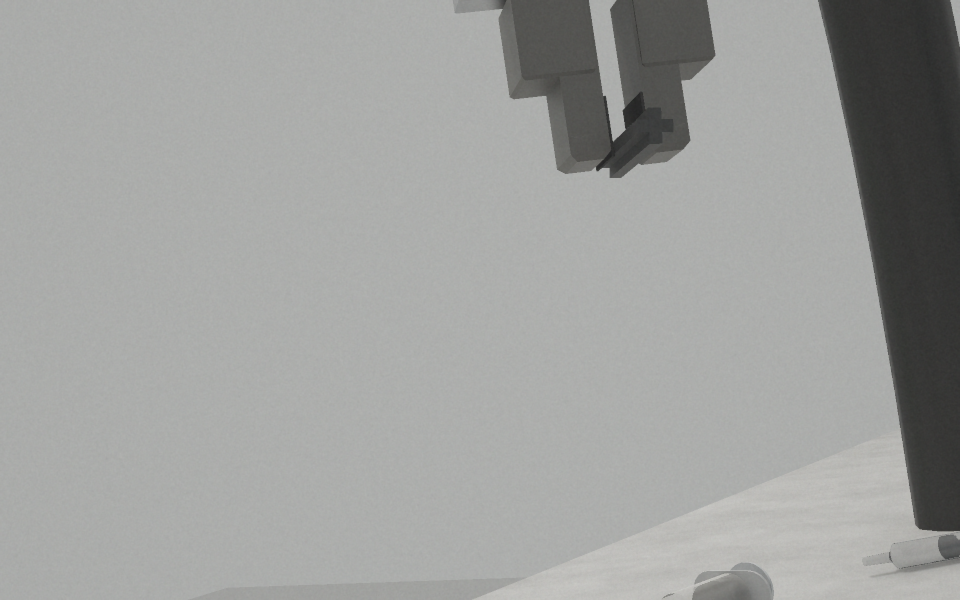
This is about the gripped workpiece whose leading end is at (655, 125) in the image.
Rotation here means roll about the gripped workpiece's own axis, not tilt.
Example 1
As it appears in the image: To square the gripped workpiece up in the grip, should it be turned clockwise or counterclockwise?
counterclockwise

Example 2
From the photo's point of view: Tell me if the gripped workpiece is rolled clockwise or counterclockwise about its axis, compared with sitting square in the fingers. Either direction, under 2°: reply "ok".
clockwise

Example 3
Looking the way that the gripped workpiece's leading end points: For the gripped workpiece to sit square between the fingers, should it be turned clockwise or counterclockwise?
clockwise
